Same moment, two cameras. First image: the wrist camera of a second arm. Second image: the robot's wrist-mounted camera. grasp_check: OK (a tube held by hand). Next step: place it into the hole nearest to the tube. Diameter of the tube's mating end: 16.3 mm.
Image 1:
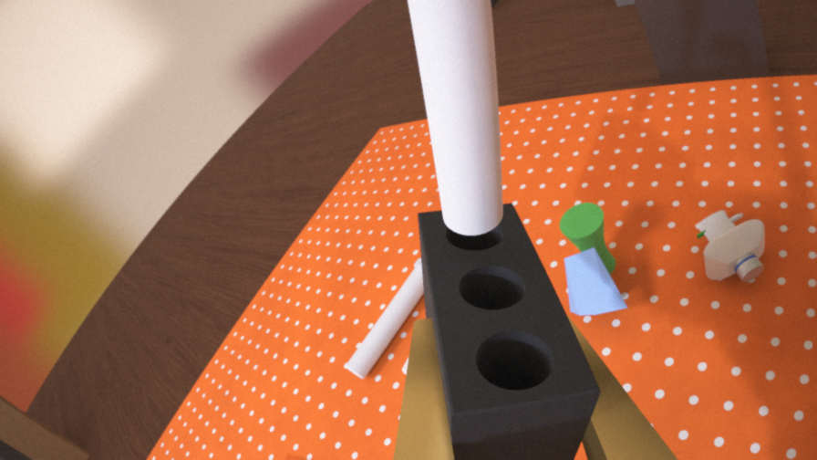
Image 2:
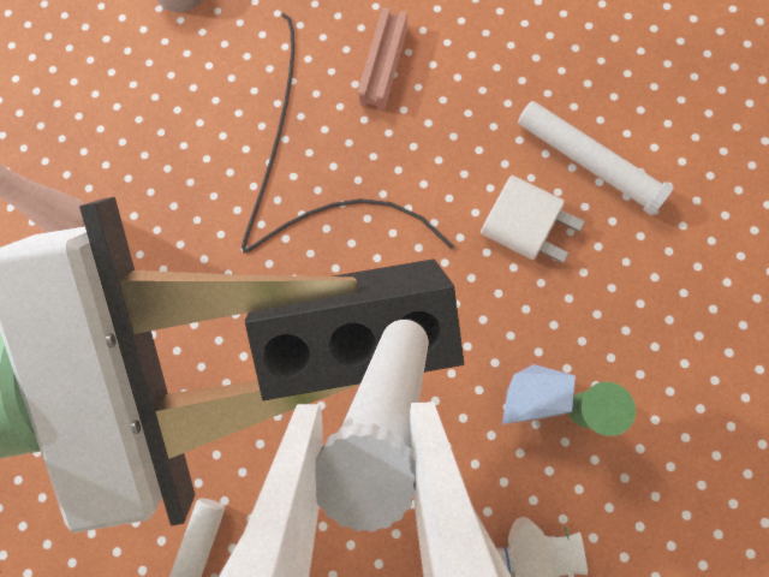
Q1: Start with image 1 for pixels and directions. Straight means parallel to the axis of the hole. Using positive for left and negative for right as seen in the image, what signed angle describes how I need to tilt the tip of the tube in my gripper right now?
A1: 3°
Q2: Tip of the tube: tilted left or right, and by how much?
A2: Right by 3°
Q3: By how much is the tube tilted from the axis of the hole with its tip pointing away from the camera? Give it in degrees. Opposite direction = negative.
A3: +11
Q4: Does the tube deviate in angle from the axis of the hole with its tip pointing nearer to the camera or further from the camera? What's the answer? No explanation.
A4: Further
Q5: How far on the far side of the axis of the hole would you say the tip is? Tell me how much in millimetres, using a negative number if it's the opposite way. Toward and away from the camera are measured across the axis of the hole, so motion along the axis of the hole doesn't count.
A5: -6
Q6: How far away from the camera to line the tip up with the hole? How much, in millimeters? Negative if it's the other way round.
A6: +6
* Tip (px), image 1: (473, 216)
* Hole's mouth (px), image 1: (474, 233)
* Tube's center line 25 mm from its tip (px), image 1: (465, 139)
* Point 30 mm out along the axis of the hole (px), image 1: (473, 138)
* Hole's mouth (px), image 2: (418, 333)
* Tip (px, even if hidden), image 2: (404, 341)
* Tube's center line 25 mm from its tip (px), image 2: (398, 364)
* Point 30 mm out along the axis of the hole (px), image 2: (431, 364)
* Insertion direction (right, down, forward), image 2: [-0.08, -0.25, 0.96]
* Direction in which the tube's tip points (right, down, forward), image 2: [0.11, -0.19, 0.98]
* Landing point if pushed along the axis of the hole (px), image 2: (401, 332)
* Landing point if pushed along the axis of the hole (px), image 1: (473, 245)
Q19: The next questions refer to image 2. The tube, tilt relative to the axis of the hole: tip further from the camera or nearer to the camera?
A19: Further
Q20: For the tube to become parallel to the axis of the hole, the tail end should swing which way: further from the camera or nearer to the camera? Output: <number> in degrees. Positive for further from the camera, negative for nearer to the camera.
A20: +7
